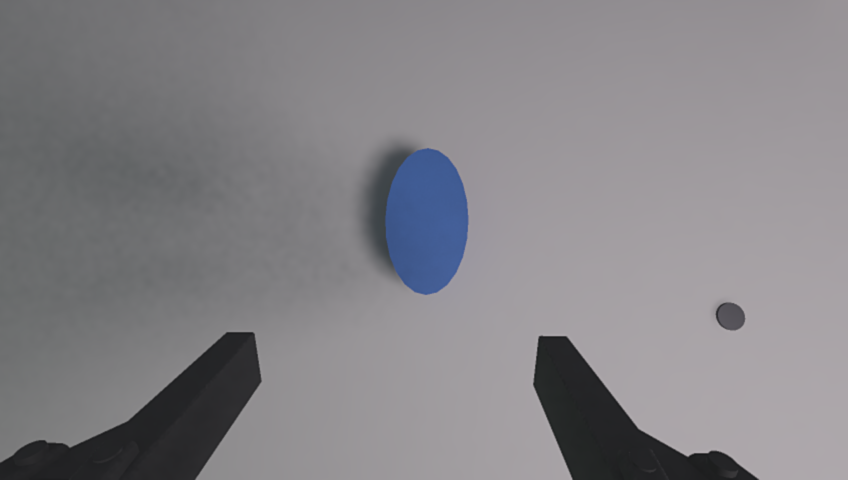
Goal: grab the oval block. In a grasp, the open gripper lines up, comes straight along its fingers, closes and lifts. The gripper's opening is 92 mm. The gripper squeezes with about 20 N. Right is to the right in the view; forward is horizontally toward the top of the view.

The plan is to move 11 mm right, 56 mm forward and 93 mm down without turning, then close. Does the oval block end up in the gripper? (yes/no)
no
